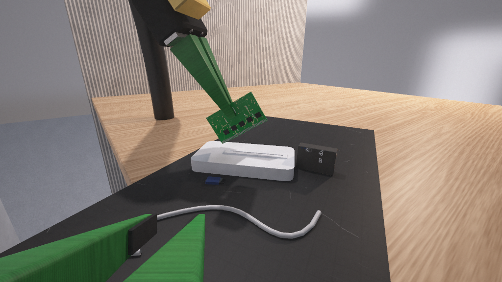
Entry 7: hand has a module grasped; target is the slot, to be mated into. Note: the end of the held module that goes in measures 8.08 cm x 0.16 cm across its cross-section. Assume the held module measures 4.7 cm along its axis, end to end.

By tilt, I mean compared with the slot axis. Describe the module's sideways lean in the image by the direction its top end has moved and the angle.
Left, 31.0°
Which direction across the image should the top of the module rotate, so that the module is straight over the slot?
Right
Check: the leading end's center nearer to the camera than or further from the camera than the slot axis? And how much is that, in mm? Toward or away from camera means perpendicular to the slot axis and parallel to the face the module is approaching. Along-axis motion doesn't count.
Hard to tell from this view: probably between 2.0 mm further and 18.0 mm further. I'd look again from closer, or from another side.
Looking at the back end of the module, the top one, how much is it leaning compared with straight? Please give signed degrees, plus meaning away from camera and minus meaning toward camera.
+6.0°
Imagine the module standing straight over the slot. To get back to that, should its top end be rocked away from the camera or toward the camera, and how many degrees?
Toward the camera, 6.0 degrees.
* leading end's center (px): (244, 132)
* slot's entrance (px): (255, 152)
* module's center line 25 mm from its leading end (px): (235, 118)
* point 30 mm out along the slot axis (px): (256, 134)
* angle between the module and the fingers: 0.0 degrees
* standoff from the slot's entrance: 29.6 mm
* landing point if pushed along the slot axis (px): (244, 150)
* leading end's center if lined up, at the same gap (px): (256, 134)
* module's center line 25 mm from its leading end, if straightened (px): (244, 116)
